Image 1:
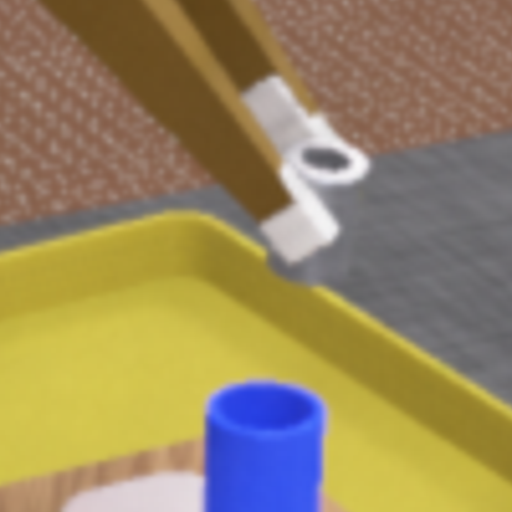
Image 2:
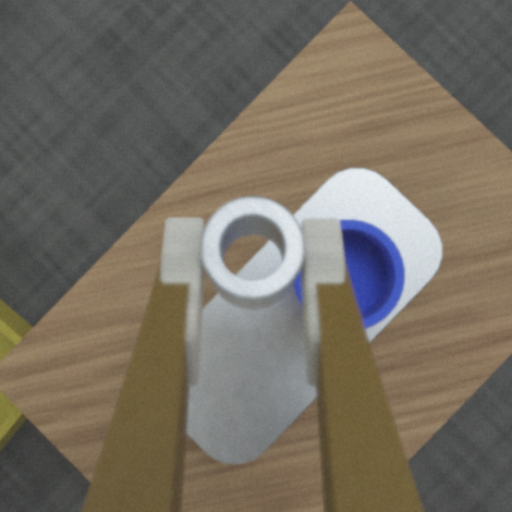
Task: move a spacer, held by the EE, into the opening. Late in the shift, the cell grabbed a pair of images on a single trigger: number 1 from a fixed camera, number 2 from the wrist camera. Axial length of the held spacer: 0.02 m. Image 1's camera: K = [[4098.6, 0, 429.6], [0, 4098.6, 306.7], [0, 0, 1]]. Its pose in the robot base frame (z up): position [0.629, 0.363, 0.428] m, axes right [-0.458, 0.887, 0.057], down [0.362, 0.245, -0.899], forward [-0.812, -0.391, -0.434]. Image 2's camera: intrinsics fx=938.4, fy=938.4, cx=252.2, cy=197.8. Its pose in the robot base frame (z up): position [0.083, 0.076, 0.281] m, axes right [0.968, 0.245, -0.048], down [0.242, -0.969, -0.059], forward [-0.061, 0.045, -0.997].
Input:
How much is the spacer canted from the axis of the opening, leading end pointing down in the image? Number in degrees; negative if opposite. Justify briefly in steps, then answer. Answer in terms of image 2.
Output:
Leading end at [252, 264]
20 mm back along its center line: [252, 247]
If it were straight, that would be at [245, 266]
The difference has a component of 18.8 px up in the image
At about 7.44 px/mm, that's 18.8 / 7.44 = 2.5 mm
Its back end leans asin(2.5 / 20) = 7° that way, so its leading end points down in the image
So: +7
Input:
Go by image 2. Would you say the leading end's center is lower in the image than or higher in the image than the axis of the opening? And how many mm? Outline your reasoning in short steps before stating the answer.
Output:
Leading end at [252, 264], opening at [348, 274]
Gap along the axis ≈ 19.7 mm
Pushed straight in, it lands at [258, 263]
Its miss has a component of 11.8 px up in the image
Scale that way ≈ 5.69 px/mm
Offset = 11.8 / 5.69 = 2.1 mm
So: Higher, 2.1 mm
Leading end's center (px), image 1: [307, 264]
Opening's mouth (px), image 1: [265, 407]
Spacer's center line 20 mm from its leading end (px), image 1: [325, 161]
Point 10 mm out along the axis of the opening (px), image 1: [268, 354]
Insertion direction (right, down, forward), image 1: [-0.06, 0.90, 0.43]
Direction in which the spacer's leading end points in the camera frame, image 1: [-0.17, 0.85, 0.49]
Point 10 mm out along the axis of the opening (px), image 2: [352, 276]
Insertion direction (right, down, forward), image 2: [0.05, 0.06, 1.00]
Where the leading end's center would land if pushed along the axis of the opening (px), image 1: [302, 368]
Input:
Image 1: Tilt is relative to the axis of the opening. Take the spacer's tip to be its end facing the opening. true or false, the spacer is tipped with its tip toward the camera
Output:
false
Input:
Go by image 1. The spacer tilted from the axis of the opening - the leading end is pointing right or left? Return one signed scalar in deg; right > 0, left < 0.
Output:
-6
